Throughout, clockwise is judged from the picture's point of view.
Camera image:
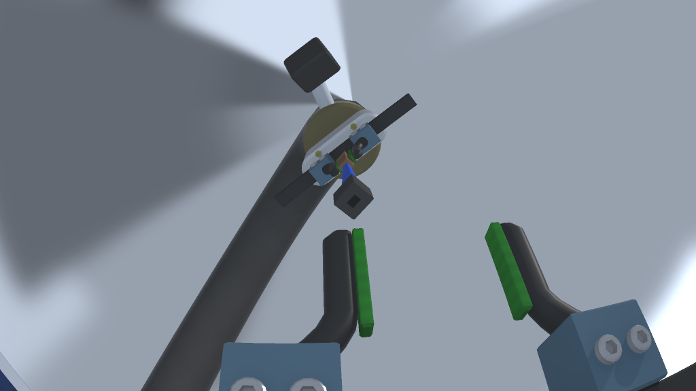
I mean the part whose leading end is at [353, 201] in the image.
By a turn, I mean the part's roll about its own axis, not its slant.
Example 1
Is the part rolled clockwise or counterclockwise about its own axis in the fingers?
counterclockwise
